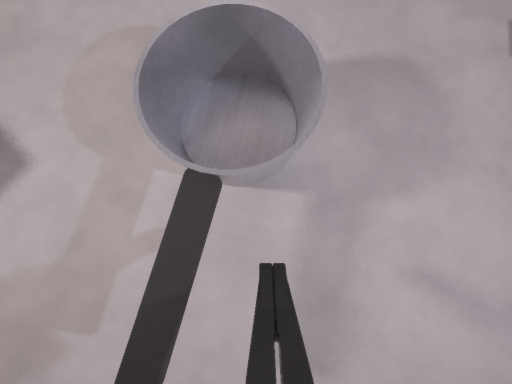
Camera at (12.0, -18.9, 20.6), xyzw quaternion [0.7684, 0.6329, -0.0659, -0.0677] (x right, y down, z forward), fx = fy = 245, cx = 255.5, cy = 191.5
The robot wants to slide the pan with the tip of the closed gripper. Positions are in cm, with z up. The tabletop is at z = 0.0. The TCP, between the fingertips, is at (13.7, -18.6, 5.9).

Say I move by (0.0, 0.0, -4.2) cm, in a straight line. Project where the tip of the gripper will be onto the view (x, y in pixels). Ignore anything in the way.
(269, 260)

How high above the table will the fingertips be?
1.7 cm

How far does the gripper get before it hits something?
All the way
